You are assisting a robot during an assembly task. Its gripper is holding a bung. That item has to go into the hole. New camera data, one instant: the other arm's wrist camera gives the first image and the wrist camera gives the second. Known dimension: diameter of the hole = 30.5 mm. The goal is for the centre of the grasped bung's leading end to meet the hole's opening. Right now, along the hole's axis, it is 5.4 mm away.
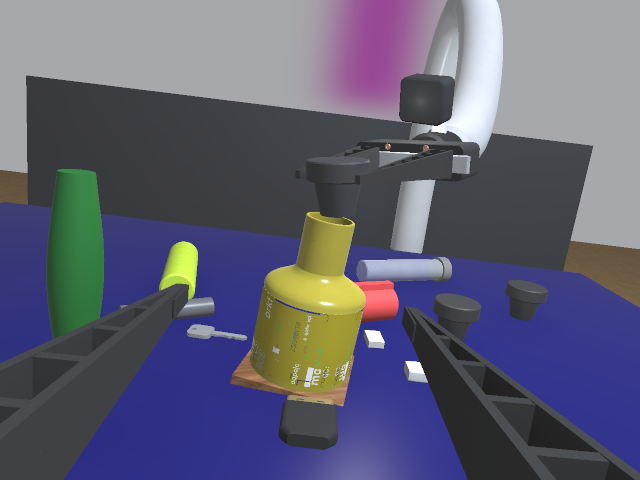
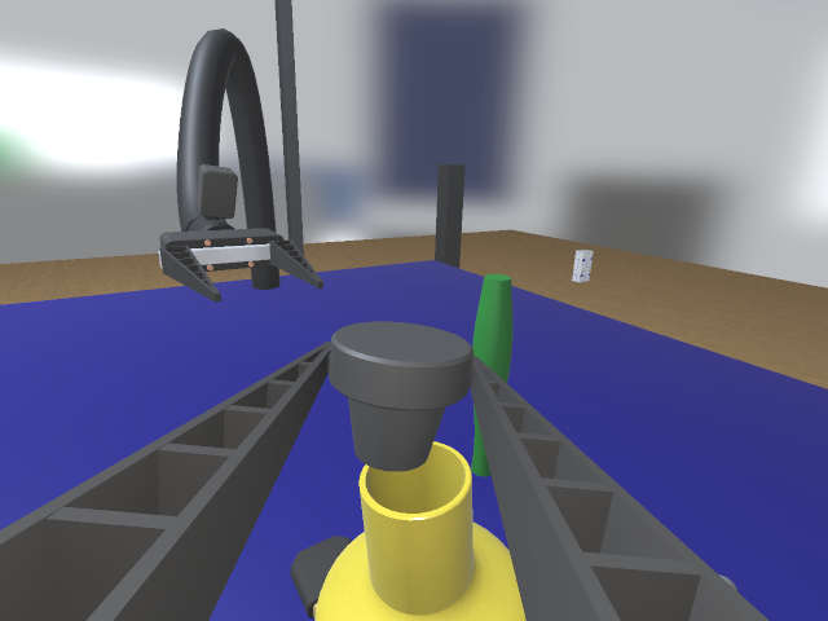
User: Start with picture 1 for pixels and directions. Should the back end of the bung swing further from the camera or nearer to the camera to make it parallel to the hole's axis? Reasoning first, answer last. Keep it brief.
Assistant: If it were straight, the bung would be seen about 80° from end-on
It's seen about 78° from end-on
Its back end leans 80 - 78 = 2° nearer to the camera, so its leading end points further from the camera
So: further

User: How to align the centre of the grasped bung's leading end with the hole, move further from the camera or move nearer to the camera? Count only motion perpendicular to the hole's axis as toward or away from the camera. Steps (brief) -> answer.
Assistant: Picture 1: leading end at (337, 214), hole at (330, 218)
Picture 2: leading end at (391, 450), hole at (415, 474)
Let g be the gap along the axis, d the offset away from picture 1's camera, and s the offset to the right in picture 1
s ≈ 3.6 mm
In picture 1 it looks 3.9 mm out along the axis: 0.98 g + 0.19 d = 3.9
In picture 2 it looks 7.5 mm out along the axis: 0.76 g - 0.58 d - 0.3 s = 7.5
Solving: g = 5.5 mm, d = -7.6 mm
So: further

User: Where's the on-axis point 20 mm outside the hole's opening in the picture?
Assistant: (337, 190)

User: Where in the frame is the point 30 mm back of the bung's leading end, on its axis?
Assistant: (337, 169)

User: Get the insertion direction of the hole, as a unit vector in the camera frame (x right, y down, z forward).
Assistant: [-0.21, 0.95, 0.23]

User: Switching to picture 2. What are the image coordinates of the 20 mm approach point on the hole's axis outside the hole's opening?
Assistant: (411, 418)

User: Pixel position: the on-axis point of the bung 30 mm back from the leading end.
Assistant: (401, 359)

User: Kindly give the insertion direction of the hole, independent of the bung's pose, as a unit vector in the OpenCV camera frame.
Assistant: [0.05, 0.95, 0.32]

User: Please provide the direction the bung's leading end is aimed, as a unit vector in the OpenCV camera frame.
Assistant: [-0.11, 0.98, 0.19]

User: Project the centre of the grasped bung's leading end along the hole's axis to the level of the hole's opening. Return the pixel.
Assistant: (393, 464)

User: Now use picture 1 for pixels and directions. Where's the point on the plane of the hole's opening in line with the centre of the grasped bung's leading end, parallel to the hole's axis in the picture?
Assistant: (335, 221)
